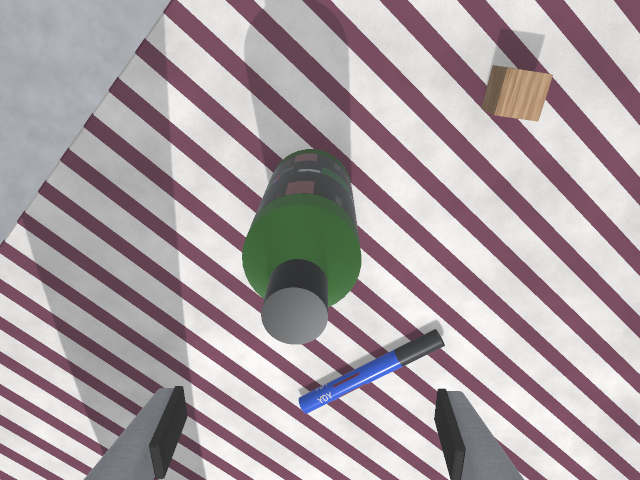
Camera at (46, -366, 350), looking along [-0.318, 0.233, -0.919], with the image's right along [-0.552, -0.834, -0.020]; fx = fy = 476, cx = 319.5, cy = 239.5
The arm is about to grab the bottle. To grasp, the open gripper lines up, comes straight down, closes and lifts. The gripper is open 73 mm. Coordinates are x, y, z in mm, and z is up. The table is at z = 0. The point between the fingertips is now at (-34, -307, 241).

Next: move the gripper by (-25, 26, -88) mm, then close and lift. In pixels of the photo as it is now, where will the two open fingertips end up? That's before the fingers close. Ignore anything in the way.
(227, 331) and (375, 332)

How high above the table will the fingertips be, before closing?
153 mm

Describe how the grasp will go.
The fingers miss it, and close on air.

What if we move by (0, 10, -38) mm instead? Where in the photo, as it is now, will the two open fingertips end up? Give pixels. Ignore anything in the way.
(194, 339) and (391, 341)

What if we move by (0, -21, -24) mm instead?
(255, 323) and (478, 324)

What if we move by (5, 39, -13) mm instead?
(96, 413) and (314, 415)

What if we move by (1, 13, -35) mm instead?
(181, 346) and (381, 348)
